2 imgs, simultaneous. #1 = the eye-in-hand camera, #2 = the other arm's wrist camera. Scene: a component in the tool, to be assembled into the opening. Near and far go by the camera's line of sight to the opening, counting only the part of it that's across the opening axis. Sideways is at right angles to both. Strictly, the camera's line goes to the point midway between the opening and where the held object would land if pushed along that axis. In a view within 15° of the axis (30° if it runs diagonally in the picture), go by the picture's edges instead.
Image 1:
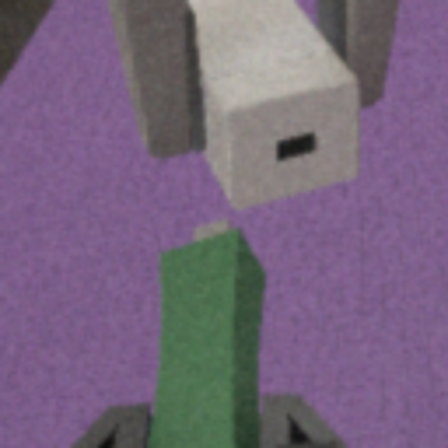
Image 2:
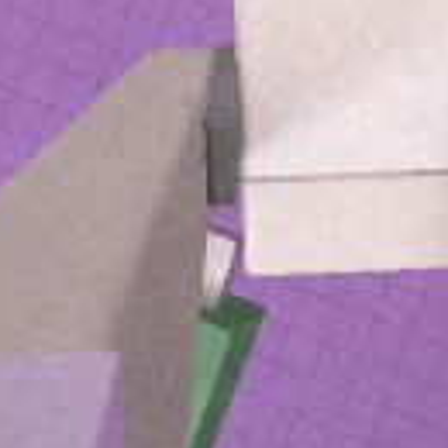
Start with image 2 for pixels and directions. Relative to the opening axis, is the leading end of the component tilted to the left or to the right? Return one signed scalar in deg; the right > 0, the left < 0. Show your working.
Leading end at (218, 230)
10 mm back along its center line: (188, 328)
If it were straight, that would be at (222, 334)
The difference has a component of 34.5 px to the left
At about 10.56 px/mm, that's 34.5 / 10.56 = 3.3 mm
Its back end leans asin(3.3 / 10) = 19° that way, so its leading end points to the right
=> 19
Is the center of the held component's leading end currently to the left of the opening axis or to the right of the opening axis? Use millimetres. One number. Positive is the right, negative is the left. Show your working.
Leading end at (218, 230), opening at (356, 243)
Gap along the axis ≈ 1.0 mm
Pushed straight in, it lands at (218, 220)
Its miss has a component of 137.6 px to the left
Scale that way ≈ 10.93 px/mm
Offset = 137.6 / 10.93 = 12.6 mm
=> -12.6
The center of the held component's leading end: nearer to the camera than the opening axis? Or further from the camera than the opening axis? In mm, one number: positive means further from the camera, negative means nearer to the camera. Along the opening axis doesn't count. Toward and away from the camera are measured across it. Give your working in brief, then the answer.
Image 2: leading end at (218, 230), opening at (356, 243)
Image 1: leading end at (215, 229), opening at (296, 146)
Let g be the gap along the axis, d the offset away from image 2's camera, and s the offset to the right in image 2
s ≈ -12.6 mm
In image 2 it looks -1.6 mm out along the axis: 0.96 g - 0.28 d - 0.01 s = -1.6
In image 1 it looks 3.2 mm out along the axis: 0.64 g + 0.7 d + 0.32 s = 3.2
Solving: g = 1.0 mm, d = 9.5 mm
=> 9.5
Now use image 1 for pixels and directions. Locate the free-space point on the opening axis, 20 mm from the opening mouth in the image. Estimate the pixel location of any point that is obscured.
(354, 233)
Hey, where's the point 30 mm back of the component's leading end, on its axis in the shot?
(208, 404)
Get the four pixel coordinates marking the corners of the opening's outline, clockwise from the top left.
(276, 141), (314, 132), (315, 151), (278, 160)
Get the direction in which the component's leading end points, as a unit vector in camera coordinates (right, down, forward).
[-0.08, -0.60, 0.80]
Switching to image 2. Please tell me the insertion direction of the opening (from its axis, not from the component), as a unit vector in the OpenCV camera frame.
[-0.04, -1.00, -0.05]
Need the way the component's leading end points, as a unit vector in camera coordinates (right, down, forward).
[0.29, -0.95, -0.08]
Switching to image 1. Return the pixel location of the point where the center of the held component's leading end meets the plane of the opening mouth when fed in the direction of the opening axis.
(212, 224)
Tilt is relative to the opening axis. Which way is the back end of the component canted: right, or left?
It's canted left.
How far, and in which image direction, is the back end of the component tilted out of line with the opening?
19° to the left
